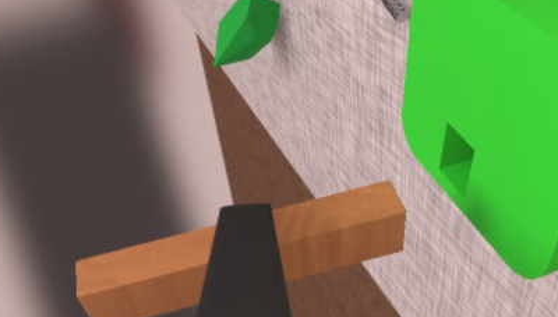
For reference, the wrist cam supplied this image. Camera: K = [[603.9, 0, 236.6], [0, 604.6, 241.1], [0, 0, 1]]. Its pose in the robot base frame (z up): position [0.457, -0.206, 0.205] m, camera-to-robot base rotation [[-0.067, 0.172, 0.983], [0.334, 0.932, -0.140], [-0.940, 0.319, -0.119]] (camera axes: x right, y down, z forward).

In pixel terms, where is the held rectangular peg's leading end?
(397, 215)

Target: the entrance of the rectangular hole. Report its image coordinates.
(455, 160)

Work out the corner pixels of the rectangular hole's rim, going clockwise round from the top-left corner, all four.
(447, 121), (474, 150), (464, 198), (439, 169)

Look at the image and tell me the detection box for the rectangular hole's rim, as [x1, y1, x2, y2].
[439, 121, 474, 198]

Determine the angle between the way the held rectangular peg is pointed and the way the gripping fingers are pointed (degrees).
79°

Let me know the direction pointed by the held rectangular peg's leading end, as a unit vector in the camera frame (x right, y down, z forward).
[0.97, -0.25, 0.01]

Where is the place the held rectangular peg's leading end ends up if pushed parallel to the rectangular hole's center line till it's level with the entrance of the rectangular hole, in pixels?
(479, 187)

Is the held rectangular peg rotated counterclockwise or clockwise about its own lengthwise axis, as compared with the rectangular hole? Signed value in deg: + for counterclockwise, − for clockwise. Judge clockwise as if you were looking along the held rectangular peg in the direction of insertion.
-2

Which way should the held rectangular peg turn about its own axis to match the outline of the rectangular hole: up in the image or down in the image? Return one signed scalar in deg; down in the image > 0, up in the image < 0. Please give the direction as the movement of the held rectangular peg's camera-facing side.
-2

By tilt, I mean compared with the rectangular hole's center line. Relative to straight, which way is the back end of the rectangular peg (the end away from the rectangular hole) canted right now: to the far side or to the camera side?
Far side

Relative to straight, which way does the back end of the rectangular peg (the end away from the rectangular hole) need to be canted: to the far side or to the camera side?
Camera side

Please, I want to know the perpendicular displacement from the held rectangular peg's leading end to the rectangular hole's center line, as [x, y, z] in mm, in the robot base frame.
[5.8, -9.3, 0.0]

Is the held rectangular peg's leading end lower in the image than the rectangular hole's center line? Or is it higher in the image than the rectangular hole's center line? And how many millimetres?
Lower, 8.5 mm

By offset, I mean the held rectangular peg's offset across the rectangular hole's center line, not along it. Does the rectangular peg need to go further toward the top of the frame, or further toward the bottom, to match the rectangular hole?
Further toward the top

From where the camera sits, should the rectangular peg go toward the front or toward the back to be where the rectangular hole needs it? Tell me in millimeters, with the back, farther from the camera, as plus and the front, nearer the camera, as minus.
+6.9 mm

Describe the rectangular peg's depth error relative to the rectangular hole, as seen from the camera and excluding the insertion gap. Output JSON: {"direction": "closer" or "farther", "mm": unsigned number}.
{"direction": "closer", "mm": 6.9}

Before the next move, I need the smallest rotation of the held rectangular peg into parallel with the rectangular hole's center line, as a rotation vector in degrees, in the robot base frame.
[-5, -6, 0]

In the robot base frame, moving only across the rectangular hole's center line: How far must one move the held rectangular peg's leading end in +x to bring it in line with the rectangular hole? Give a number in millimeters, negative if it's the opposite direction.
5.8

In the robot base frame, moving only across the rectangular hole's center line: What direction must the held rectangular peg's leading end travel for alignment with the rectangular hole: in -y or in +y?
-y

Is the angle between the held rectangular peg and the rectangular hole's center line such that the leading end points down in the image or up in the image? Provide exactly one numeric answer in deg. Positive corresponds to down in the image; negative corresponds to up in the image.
4

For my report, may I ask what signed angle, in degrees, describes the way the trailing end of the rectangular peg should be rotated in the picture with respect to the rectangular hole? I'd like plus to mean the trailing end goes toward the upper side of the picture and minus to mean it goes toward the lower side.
-4°
